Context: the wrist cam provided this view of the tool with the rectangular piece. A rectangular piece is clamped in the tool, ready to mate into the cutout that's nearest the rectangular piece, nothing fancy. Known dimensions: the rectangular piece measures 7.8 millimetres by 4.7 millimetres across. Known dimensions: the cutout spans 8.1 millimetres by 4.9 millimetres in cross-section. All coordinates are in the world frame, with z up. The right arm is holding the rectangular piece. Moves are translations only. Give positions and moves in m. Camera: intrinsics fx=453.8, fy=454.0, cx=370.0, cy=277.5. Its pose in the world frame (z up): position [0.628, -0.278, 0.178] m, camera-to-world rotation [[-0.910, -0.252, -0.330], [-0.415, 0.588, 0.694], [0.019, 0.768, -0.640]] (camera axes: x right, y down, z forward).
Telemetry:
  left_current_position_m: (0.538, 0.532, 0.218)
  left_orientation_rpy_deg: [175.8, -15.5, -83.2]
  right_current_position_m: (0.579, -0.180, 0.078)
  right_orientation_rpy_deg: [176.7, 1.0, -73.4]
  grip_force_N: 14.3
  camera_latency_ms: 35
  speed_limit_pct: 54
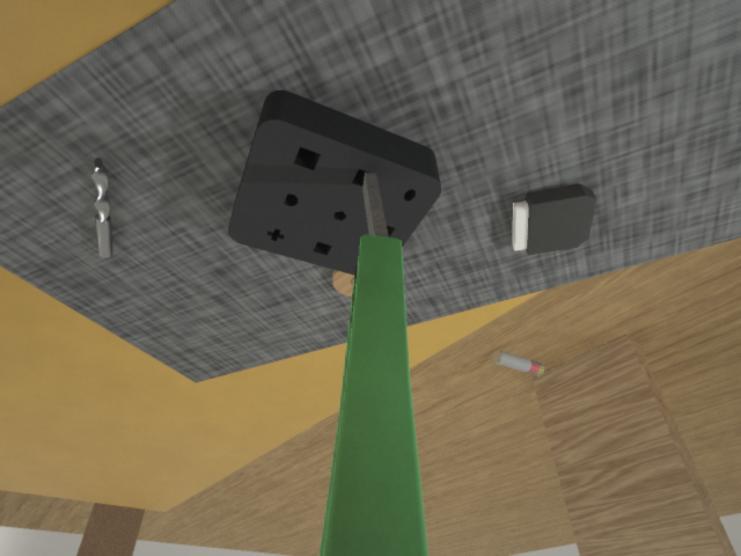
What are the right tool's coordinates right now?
(0.579, -0.180, 0.078)
